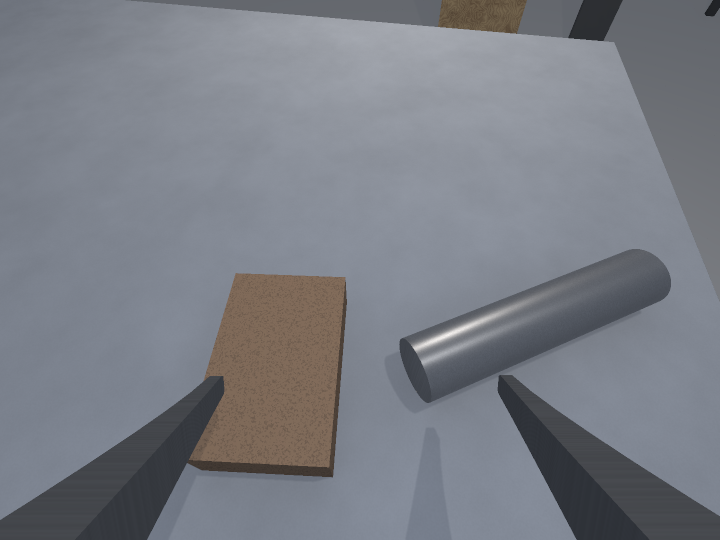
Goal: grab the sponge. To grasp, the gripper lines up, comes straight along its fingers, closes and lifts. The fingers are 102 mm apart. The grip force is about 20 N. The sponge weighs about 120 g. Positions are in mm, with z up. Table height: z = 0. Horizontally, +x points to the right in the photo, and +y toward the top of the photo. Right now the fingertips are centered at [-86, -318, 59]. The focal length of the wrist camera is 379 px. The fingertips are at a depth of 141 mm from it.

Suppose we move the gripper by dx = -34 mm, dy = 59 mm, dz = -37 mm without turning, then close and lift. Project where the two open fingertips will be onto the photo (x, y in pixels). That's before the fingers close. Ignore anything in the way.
[204, 299] and [391, 299]

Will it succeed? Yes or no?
Yes
